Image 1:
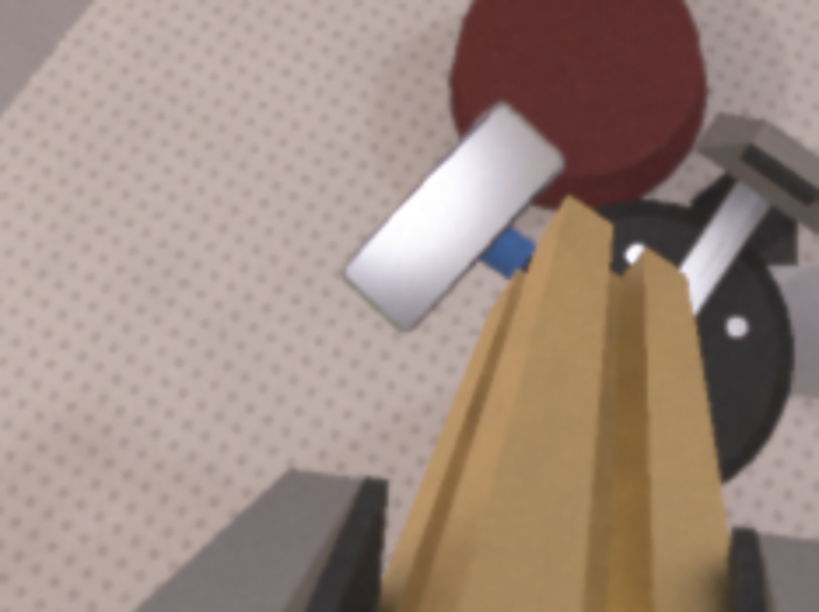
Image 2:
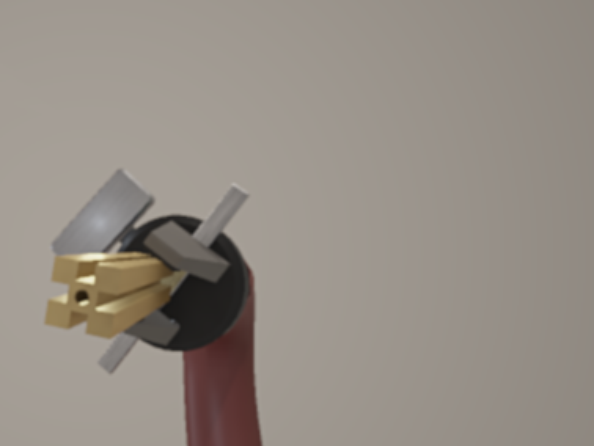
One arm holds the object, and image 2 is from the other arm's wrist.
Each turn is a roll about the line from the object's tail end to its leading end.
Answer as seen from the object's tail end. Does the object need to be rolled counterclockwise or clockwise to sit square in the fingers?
Counterclockwise

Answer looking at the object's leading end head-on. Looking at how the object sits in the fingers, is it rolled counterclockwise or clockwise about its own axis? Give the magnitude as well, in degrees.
Counterclockwise, 27°

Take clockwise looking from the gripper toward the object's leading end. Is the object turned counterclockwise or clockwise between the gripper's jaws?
Clockwise
